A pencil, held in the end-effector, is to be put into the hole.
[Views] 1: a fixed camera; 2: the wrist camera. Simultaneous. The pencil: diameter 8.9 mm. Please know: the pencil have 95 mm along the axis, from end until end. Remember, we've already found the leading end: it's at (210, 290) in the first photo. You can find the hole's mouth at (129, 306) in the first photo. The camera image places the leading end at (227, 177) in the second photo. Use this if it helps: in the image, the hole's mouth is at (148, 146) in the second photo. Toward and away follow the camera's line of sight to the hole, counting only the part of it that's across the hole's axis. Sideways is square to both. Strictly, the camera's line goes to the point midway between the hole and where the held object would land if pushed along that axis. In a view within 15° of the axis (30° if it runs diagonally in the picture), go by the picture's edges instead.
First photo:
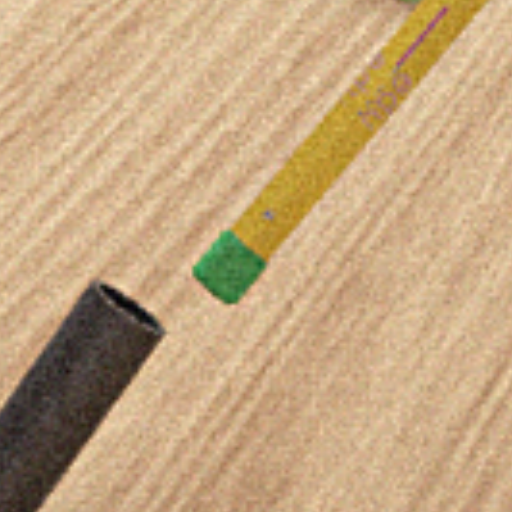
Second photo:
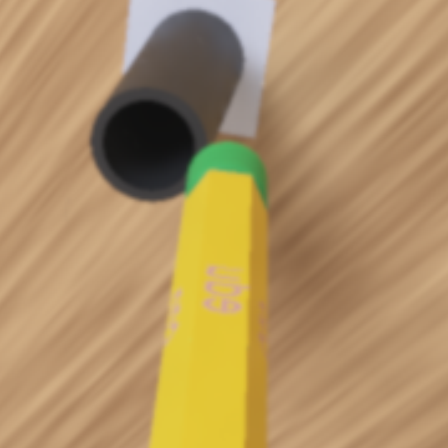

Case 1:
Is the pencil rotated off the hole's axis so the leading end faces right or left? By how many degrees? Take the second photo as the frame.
left, 5°
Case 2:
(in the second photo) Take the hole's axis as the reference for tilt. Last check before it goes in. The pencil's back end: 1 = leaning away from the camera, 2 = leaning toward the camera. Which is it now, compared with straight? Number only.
2
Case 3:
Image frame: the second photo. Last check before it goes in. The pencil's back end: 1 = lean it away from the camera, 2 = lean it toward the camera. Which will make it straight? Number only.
1
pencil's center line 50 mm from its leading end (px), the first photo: (420, 42)
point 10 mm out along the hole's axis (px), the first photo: (166, 254)
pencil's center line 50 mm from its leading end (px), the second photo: (213, 379)
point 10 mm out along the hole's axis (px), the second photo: (133, 174)
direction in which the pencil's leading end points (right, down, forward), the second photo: [0.02, -0.46, 0.89]
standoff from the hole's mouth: 8 mm
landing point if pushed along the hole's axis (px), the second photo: (236, 153)
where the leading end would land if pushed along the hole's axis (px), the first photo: (179, 333)
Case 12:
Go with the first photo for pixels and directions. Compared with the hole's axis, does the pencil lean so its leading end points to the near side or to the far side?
near side
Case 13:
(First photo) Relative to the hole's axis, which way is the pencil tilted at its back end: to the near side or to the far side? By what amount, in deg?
far side, 3°
